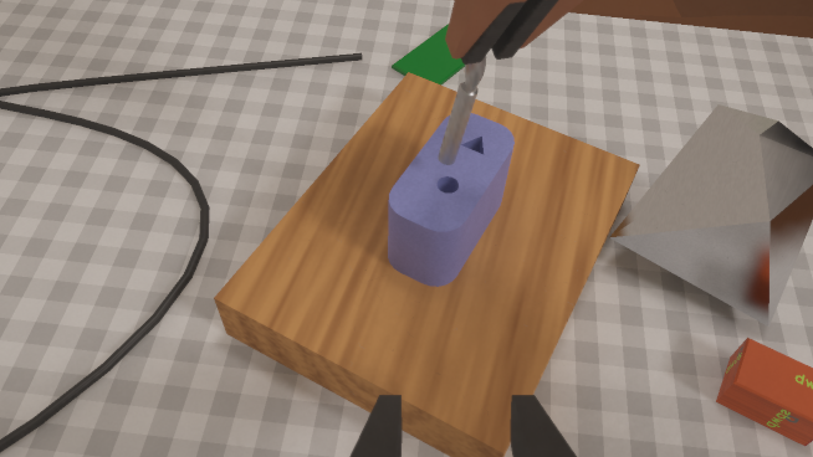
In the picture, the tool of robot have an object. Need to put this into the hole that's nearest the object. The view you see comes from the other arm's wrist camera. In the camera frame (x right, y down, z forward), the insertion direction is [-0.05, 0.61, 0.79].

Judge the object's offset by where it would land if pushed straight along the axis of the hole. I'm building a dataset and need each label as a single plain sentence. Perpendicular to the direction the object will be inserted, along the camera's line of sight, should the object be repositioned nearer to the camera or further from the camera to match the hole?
It should be repositioned nearer to the camera.

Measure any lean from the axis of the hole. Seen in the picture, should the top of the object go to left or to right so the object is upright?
left

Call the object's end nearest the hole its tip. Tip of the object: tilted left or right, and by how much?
Left by 7.8°

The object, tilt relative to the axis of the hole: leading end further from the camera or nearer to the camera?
Nearer

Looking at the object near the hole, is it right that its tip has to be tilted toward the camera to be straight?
No
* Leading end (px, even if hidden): (446, 159)
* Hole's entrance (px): (447, 184)
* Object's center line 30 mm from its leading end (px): (472, 76)
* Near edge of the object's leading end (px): (445, 164)
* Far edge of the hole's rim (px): (448, 176)
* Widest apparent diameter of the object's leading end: 14 px
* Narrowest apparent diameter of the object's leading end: 10 px
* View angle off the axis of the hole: 40.8°
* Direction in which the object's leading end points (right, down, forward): [-0.19, 0.61, 0.77]
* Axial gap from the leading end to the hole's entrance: 8.0 mm
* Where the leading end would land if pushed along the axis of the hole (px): (444, 178)
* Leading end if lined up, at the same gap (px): (450, 165)
